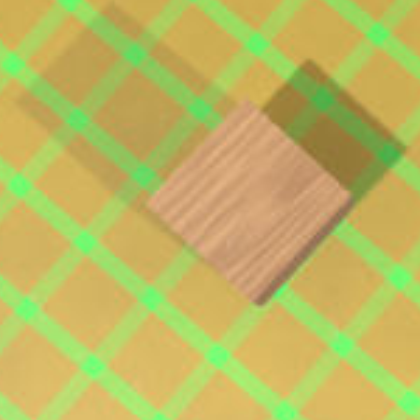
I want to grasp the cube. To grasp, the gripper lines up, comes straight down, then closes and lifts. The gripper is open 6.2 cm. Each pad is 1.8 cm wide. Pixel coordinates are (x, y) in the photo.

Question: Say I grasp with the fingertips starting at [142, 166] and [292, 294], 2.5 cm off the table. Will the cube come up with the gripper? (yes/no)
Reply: yes
